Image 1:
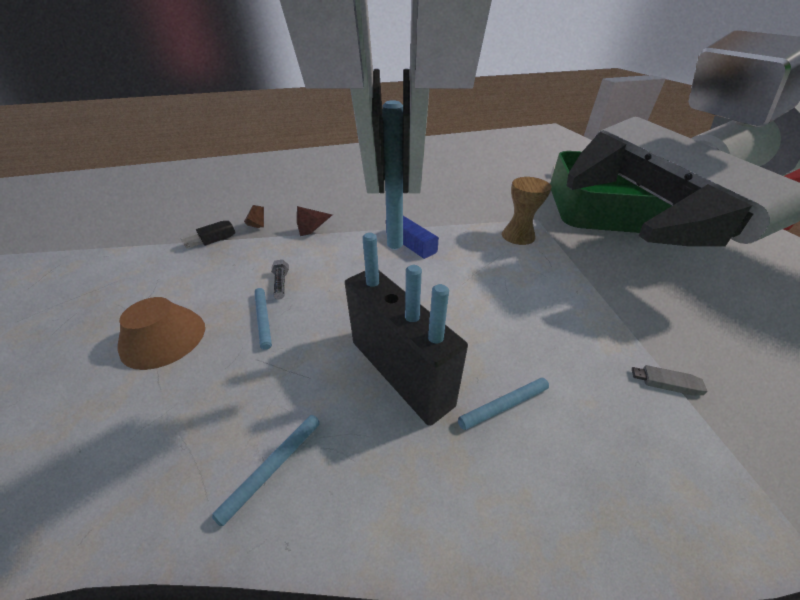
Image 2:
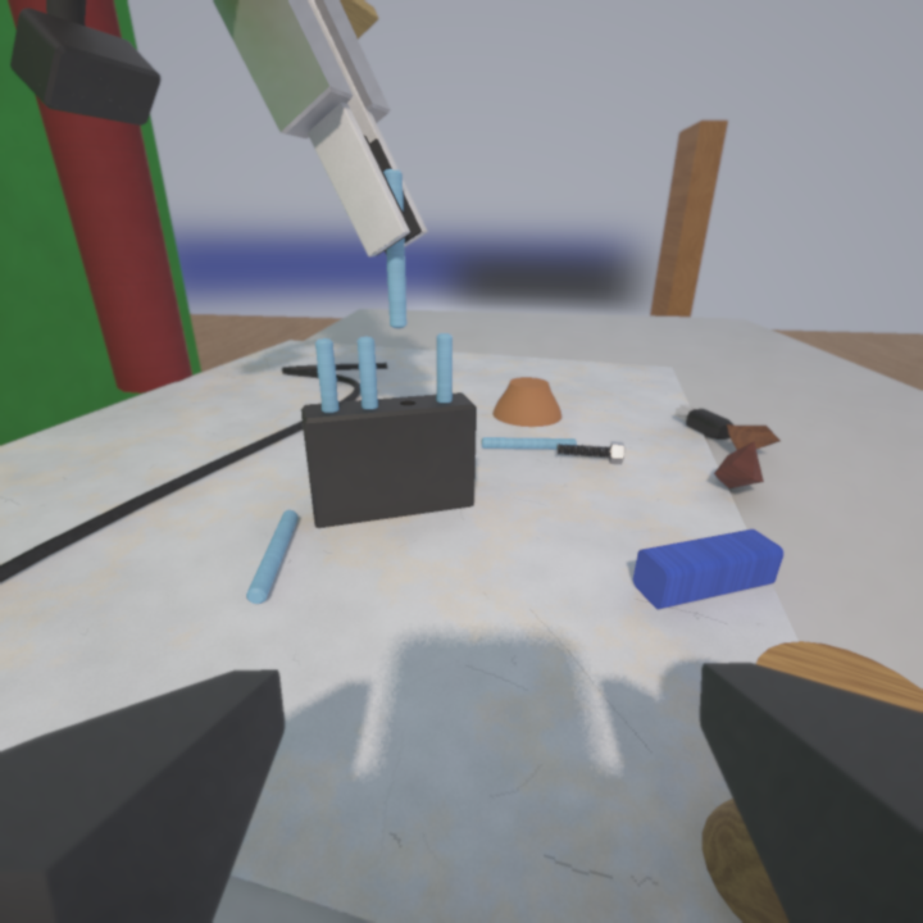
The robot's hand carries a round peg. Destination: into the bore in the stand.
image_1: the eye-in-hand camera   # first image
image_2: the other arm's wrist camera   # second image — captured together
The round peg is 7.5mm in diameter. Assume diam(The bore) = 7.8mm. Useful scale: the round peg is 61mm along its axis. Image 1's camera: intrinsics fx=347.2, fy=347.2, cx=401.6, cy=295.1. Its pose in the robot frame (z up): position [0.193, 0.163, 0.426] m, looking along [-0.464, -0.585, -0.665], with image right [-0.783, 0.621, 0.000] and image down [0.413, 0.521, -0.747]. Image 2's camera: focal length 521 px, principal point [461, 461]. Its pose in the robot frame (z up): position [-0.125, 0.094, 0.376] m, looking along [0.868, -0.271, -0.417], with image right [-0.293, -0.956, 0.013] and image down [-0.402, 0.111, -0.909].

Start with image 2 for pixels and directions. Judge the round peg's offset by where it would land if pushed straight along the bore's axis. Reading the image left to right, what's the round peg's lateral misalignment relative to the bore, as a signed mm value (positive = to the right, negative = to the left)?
-3.2 mm
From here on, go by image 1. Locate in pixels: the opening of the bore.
[391, 298]
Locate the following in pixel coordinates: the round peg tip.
[395, 246]
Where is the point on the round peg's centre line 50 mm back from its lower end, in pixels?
[393, 135]
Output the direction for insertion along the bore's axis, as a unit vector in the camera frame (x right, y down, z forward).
[0.00, 0.75, 0.66]
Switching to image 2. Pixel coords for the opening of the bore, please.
[407, 403]
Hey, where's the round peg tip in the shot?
[398, 327]
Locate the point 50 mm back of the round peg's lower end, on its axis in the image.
[393, 202]
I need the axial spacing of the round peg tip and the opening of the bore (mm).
35.8 mm
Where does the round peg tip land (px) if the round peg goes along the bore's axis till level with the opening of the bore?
[401, 404]
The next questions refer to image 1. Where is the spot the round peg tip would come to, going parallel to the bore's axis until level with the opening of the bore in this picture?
[395, 301]
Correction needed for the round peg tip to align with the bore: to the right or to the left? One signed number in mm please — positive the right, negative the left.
-2.4
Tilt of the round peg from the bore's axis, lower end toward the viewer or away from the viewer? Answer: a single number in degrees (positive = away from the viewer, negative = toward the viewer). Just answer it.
0
